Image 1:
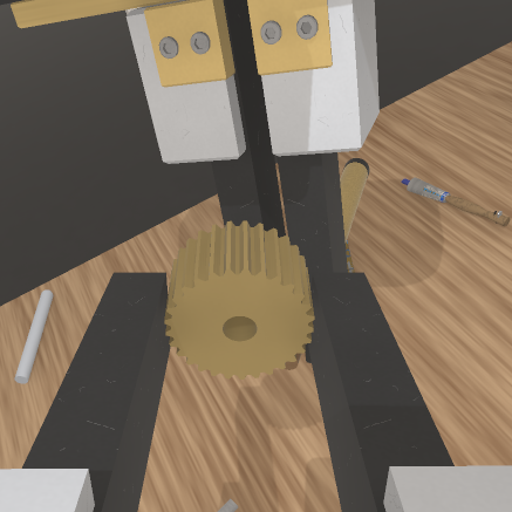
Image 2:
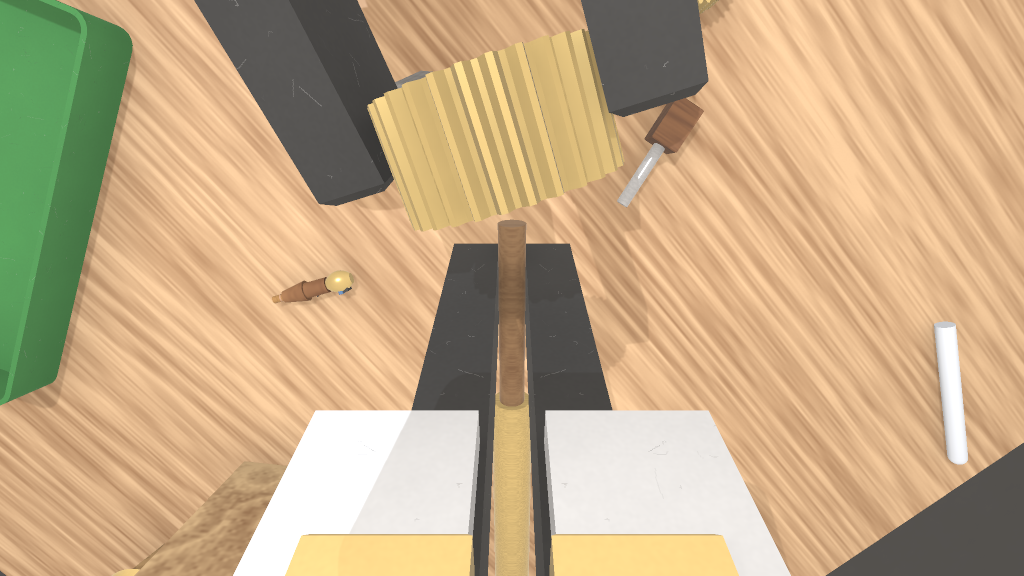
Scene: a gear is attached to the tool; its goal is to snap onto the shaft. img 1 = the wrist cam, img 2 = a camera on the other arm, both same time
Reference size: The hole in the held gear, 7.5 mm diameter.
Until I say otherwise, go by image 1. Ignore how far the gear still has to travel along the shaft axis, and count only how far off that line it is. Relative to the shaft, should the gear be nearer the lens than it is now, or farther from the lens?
Farther
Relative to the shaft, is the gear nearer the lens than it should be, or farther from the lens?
Nearer
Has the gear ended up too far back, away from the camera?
No
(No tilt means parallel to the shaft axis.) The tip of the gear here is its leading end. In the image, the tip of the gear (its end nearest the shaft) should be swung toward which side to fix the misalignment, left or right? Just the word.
right
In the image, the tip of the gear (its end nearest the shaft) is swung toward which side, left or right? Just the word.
left
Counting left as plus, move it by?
-20 mm
